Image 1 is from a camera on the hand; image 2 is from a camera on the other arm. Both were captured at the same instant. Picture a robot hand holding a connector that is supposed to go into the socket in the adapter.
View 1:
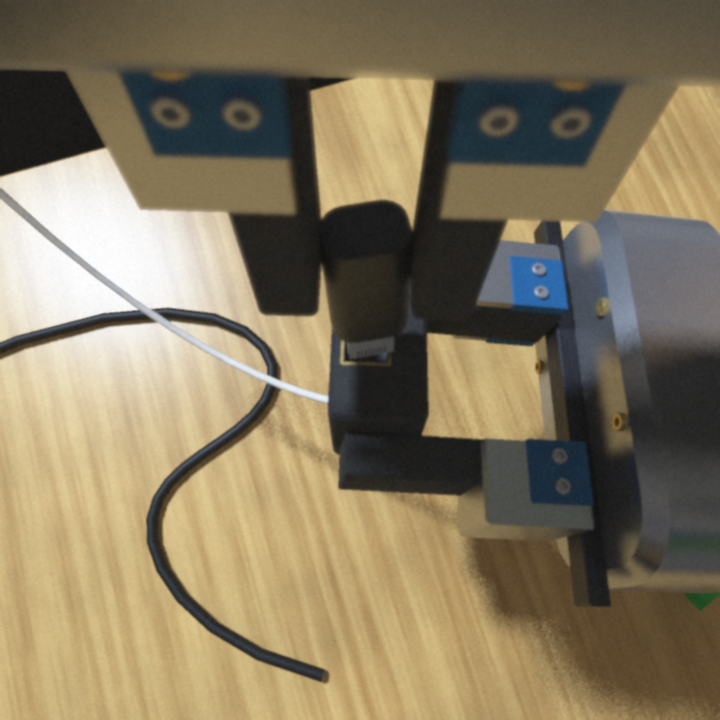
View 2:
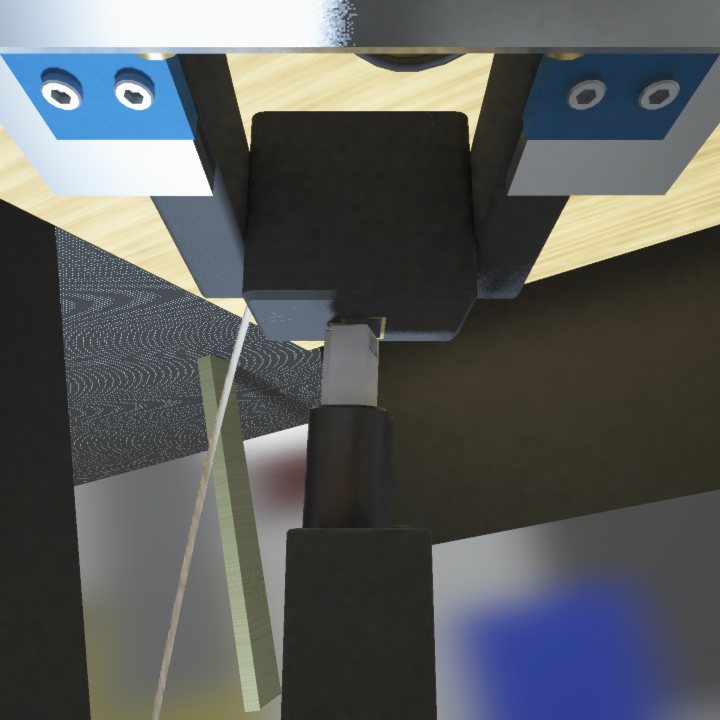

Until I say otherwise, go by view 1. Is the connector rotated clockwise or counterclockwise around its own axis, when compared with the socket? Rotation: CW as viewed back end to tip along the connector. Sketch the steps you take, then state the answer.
Across its tip, its midline runs from (347, 348) to (390, 341)
Matched to the socket, that would run from (347, 344) to (391, 345)
So it's rolled about 12° counterclockwise
So: counterclockwise
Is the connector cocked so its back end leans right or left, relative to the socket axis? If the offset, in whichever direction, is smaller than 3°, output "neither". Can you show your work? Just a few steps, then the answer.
Tip at (369, 344)
30 mm back along its center line: (367, 281)
If it were straight, that would be at (372, 286)
The difference has a component of 5.0 px left
At about 4.59 px/mm, that's 5.0 / 4.59 = 1.1 mm
Its back end leans asin(1.1 / 30) = 2° that way, so its tip points right
So: neither
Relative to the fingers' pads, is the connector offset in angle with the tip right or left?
right
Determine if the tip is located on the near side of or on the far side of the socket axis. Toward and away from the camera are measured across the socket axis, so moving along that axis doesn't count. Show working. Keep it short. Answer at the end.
View 1: tip at (369, 344), socket at (365, 350)
View 2: tip at (356, 332), socket at (363, 328)
Let g be the gap along the axis, d the offset away from view 1's camera, and s the offset to the right in view 1
s ≈ 0.8 mm
In view 1 it looks 1.6 mm out along the axis: 0.42 g + 0.91 d - 0.01 s = 1.6
In view 2 it looks 0.8 mm out along the axis: 0.95 g - 0.01 d - 0.31 s = 0.8
Solving: g = 1.1 mm, d = 1.3 mm
So: far side
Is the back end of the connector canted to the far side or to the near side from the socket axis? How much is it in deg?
far side, 2°
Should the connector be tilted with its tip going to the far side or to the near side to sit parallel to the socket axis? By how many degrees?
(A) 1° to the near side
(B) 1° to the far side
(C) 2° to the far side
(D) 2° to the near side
C
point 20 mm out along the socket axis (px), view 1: (367, 315)
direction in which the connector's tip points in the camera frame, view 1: [0.03, 0.44, 0.90]
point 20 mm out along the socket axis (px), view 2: (363, 433)
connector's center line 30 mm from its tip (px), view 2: (349, 495)
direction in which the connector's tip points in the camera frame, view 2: [0.04, -0.97, 0.22]
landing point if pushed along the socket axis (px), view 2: (356, 327)
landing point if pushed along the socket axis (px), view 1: (369, 346)
